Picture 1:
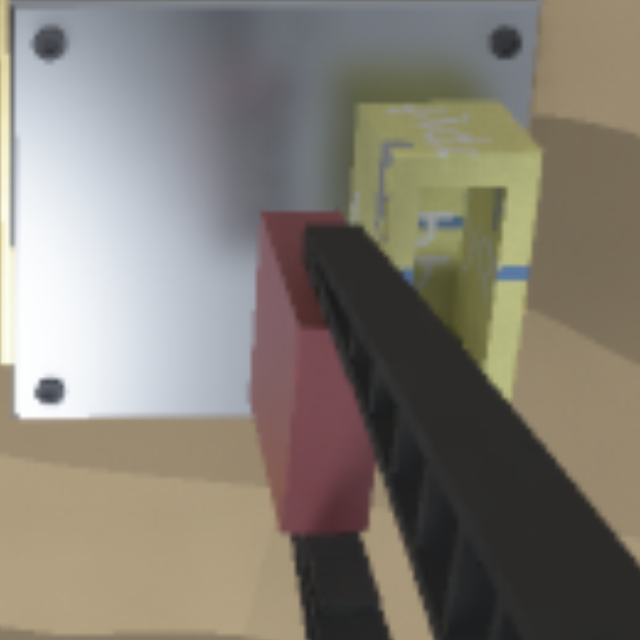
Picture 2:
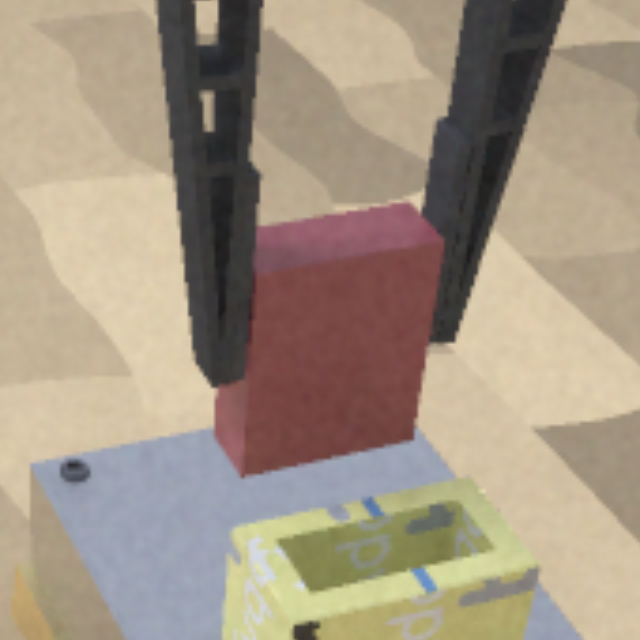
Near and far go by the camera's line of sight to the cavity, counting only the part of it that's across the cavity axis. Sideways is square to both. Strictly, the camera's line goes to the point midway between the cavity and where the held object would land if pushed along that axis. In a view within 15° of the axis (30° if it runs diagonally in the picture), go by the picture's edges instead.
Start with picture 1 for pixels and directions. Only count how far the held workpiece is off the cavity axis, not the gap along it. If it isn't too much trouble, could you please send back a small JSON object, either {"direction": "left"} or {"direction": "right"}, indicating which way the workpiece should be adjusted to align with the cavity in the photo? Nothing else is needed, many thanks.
{"direction": "right"}
